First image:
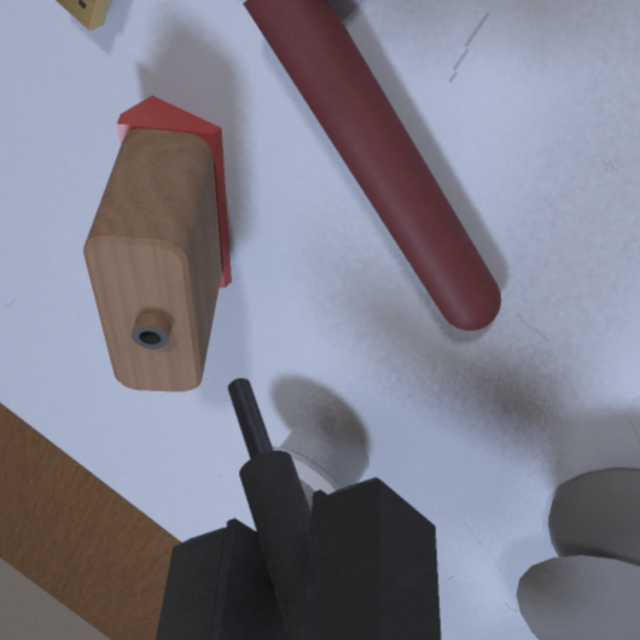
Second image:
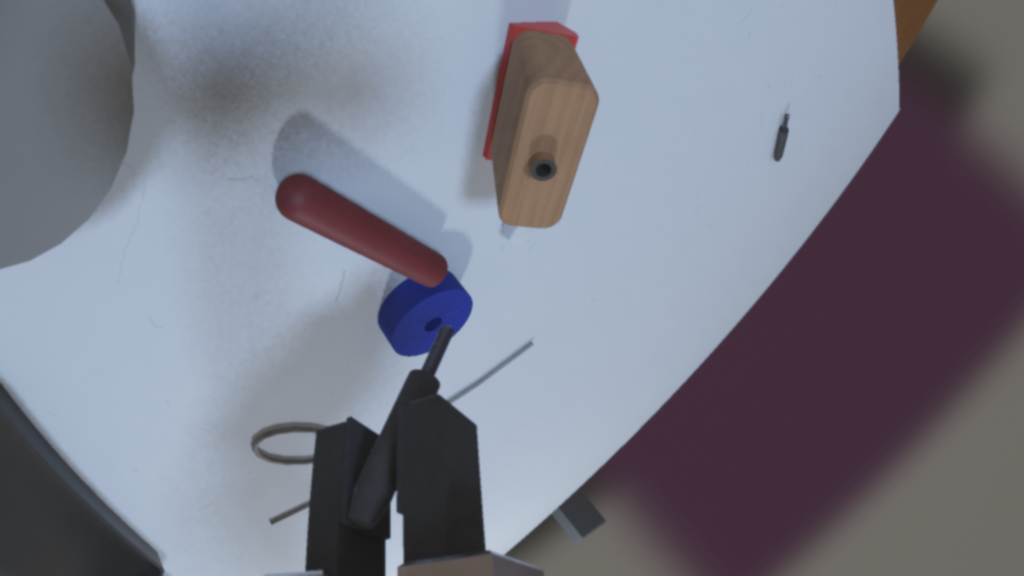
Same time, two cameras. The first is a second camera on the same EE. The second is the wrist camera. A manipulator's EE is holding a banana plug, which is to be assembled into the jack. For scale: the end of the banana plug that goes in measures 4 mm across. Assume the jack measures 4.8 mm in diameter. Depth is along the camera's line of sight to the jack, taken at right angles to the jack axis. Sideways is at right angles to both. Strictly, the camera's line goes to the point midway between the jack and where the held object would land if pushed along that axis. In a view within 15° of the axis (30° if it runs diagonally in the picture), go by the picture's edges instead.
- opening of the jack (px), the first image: [150, 337]
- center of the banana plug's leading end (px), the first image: [238, 383]
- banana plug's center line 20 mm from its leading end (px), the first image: [269, 476]
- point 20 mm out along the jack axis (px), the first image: [131, 409]
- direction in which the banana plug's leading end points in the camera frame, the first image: [-0.43, -0.72, 0.55]
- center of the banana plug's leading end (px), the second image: [448, 328]
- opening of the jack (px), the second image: [543, 170]
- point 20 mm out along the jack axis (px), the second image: [554, 214]
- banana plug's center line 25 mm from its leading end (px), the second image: [414, 402]
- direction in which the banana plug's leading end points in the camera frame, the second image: [0.26, -0.67, 0.69]
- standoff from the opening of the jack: 0.0349 m
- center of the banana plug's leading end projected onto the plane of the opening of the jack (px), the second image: [446, 241]
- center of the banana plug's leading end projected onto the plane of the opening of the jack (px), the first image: [258, 248]
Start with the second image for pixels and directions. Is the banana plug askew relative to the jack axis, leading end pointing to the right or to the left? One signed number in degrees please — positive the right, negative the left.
+20
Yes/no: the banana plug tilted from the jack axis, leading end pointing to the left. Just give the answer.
no
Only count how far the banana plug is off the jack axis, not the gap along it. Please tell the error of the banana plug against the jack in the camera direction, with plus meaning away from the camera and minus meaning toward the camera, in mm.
+23.7 mm
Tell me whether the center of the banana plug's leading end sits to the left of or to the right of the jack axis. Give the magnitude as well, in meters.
0.0312 m left
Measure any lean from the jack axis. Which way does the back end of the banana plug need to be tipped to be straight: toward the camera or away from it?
The back end needs to be tipped away from the camera.
